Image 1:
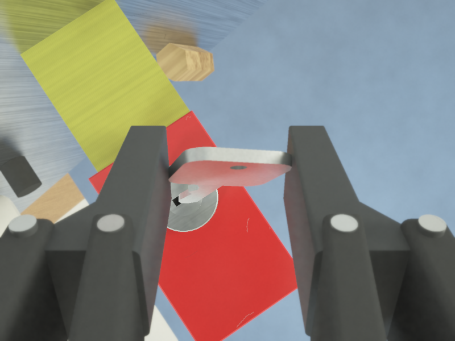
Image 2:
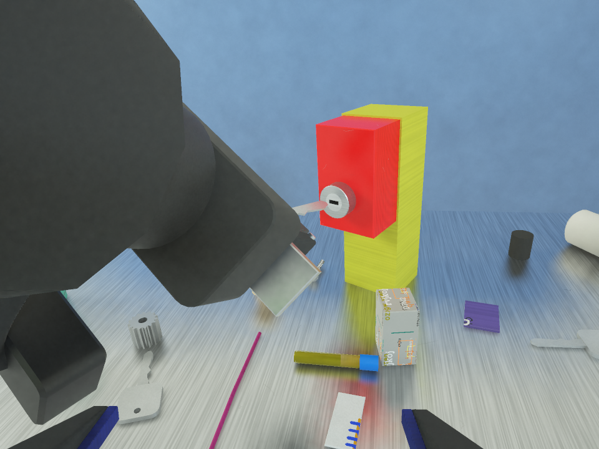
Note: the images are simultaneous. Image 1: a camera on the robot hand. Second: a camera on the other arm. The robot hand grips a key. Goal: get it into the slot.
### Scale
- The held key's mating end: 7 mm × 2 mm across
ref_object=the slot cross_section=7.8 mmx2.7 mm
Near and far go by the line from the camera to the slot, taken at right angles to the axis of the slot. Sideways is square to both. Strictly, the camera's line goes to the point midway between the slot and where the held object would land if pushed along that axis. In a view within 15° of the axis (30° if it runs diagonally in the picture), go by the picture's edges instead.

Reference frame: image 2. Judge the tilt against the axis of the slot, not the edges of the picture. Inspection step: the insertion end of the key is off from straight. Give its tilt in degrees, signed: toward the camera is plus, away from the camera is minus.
14°
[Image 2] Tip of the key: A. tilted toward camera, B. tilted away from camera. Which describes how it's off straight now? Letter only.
A
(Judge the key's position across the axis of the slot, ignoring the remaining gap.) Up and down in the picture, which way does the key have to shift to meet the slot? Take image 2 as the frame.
Down
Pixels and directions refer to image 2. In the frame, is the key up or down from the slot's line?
It's up from the line in the frame.
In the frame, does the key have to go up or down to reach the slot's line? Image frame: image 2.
It has to go down in the frame.
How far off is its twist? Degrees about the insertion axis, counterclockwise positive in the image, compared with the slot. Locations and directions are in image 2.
-34
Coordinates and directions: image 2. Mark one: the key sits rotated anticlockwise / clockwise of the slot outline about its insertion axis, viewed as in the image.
clockwise
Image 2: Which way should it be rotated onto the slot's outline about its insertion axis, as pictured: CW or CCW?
CCW
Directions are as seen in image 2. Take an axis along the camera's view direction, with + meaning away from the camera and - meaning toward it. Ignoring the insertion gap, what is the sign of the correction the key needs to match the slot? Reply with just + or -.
+
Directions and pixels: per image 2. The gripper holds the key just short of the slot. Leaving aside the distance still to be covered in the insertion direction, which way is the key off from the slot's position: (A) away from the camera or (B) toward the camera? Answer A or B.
B
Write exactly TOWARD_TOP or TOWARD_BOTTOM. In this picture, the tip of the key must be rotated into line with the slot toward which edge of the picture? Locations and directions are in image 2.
TOWARD_TOP
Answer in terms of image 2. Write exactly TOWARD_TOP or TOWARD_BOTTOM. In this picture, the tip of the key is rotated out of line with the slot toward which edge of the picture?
TOWARD_BOTTOM
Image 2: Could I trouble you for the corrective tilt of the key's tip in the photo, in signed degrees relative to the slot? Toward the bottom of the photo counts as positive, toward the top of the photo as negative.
-13°
